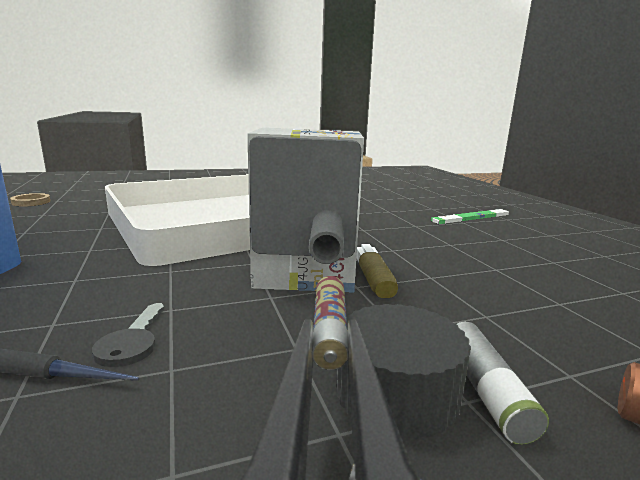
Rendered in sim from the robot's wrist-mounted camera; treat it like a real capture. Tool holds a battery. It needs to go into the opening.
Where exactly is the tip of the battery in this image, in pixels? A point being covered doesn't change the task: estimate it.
(330, 288)
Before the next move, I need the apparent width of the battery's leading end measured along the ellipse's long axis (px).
26 px
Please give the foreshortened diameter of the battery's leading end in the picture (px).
24 px
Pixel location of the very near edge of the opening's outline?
(326, 234)
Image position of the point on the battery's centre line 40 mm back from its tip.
(330, 347)
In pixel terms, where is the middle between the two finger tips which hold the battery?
(330, 341)
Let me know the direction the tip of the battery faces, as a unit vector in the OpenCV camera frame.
[0.00, -0.31, 0.95]
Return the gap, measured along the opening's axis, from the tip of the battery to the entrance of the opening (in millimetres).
22 mm
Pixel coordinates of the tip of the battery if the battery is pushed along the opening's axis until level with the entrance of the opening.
(330, 266)
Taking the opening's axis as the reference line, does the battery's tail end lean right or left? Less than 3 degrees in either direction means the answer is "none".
none
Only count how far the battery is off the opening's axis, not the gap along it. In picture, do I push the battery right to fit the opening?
No
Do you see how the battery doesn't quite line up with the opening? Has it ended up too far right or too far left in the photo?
It's ended up too far right.
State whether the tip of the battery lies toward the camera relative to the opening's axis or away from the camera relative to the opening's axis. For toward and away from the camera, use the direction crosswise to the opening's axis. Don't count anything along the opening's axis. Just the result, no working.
away
